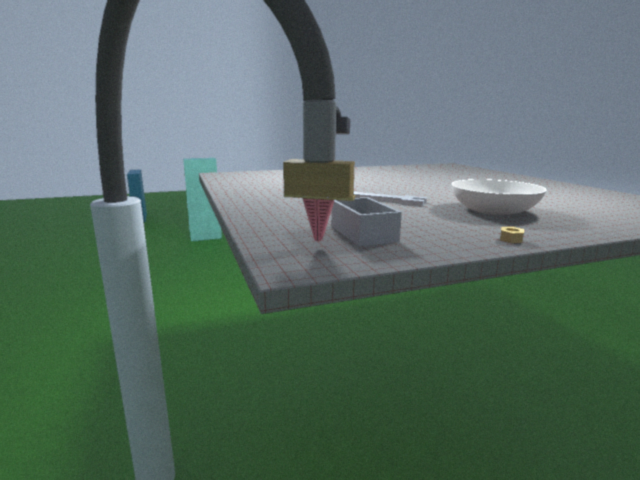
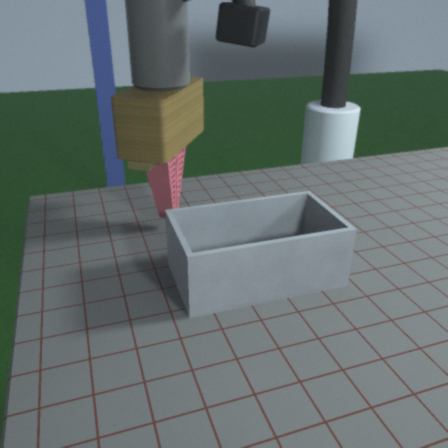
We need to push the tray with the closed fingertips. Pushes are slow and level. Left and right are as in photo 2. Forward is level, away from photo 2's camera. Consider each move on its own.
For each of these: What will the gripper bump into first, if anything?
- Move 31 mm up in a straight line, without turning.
Nothing
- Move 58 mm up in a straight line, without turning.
Nothing
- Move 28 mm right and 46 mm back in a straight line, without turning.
The tray
